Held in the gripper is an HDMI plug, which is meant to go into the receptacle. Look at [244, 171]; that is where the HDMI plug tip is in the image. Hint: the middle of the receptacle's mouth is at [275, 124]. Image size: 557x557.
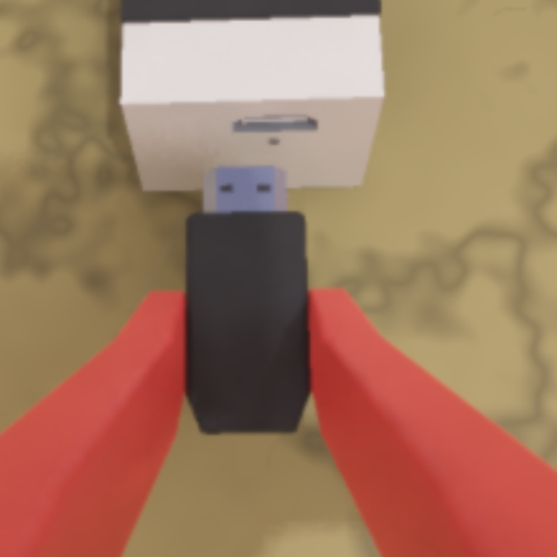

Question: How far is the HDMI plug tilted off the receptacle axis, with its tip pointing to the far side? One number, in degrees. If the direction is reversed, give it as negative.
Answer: 0
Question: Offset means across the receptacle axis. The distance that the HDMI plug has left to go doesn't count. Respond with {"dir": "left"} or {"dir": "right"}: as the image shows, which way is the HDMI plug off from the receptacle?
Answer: {"dir": "left"}
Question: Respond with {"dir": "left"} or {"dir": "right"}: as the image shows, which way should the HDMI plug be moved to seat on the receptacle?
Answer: {"dir": "right"}
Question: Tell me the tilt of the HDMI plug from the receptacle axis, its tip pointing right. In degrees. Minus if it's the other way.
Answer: 0
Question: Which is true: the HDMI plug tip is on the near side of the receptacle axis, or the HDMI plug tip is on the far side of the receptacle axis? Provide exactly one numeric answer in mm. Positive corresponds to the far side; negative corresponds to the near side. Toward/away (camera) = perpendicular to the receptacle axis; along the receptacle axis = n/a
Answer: +2.1
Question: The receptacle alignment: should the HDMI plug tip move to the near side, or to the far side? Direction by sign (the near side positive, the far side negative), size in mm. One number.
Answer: +2.1
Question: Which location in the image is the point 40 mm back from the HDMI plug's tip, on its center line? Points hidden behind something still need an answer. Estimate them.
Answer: [248, 400]
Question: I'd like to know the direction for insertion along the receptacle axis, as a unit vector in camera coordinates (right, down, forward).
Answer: [0.00, -0.96, 0.29]
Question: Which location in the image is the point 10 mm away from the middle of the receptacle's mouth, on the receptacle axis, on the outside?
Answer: [276, 177]
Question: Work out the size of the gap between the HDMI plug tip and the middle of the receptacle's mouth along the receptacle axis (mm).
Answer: 7.7 mm
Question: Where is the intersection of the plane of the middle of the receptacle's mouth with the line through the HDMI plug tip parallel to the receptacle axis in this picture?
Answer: [244, 131]
